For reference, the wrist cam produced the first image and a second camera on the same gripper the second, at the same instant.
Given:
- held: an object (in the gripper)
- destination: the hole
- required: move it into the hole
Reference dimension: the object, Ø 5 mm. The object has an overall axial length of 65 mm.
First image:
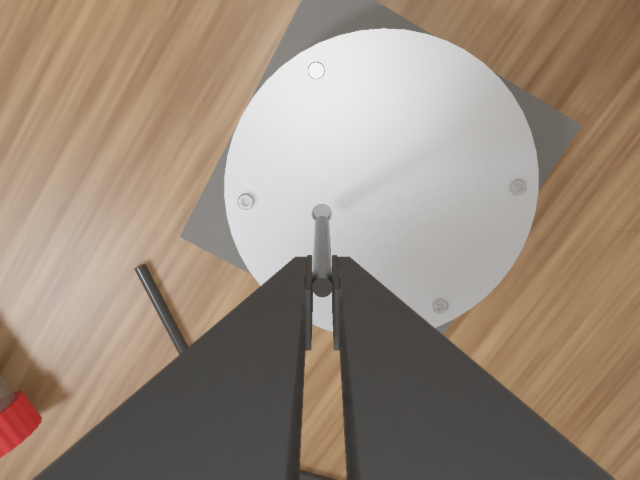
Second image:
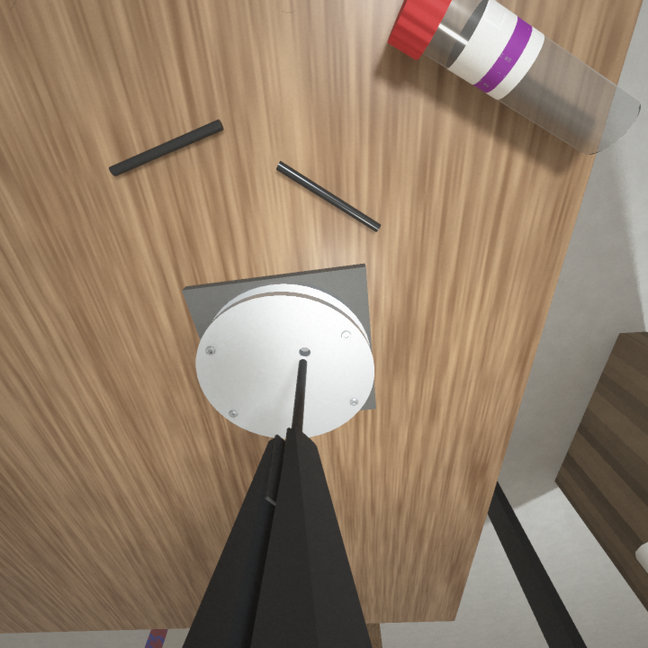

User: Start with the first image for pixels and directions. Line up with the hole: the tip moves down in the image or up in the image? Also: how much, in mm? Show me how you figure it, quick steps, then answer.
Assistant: Tip at [322, 222], hole at [322, 213]
Gap along the axis ≈ 11.0 mm
Pushed straight in, it lands at [322, 215]
Its miss has a component of 1.6 px down in the image
Scale that way ≈ 2.71 px/mm
Offset = 1.6 / 2.71 = 0.6 mm
So: up, 0.6 mm
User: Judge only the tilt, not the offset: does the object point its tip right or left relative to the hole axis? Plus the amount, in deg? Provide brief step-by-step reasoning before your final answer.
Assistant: Tip at [322, 222]
50 mm back along its center line: [322, 268]
If it were straight, that would be at [322, 268]
The difference has a component of 0.3 px left
At about 3.77 px/mm, that's 0.3 / 3.77 = 0.1 mm
Its rear end leans asin(0.1 / 50) = 0° that way
So: 0°
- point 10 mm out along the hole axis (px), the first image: [322, 220]
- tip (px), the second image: [303, 362]
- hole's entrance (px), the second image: [304, 352]
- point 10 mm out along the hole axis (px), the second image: [303, 362]
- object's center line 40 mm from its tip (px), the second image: [298, 414]
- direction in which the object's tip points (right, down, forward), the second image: [0.00, -0.46, 0.89]
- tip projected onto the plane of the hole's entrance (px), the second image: [304, 351]
